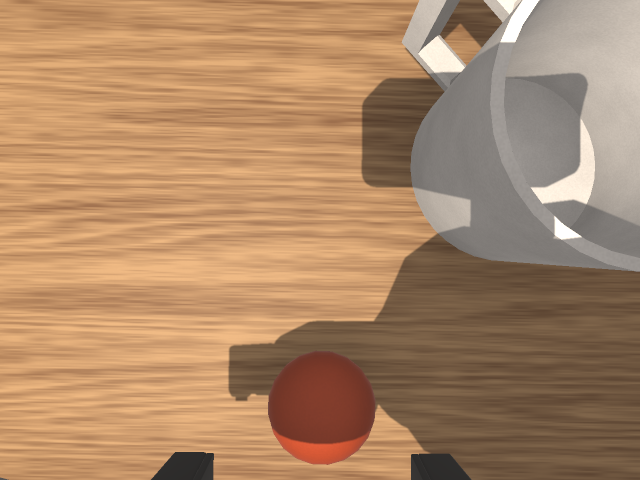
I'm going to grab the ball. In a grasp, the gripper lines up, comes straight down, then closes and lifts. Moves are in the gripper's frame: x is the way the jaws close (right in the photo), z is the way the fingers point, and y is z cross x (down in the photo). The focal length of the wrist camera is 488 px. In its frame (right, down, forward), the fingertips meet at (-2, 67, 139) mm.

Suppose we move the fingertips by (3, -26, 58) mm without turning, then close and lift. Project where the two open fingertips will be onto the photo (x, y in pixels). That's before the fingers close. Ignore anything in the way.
(250, 344) and (389, 345)

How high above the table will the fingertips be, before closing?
28 mm

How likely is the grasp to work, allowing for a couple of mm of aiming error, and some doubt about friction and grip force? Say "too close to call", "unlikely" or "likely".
unlikely

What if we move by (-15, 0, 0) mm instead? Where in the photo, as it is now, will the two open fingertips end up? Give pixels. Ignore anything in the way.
(162, 476) and (359, 476)

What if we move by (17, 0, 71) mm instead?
(287, 398) and (417, 399)

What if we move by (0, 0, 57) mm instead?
(243, 409) and (382, 410)

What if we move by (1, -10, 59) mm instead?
(245, 382) and (383, 383)
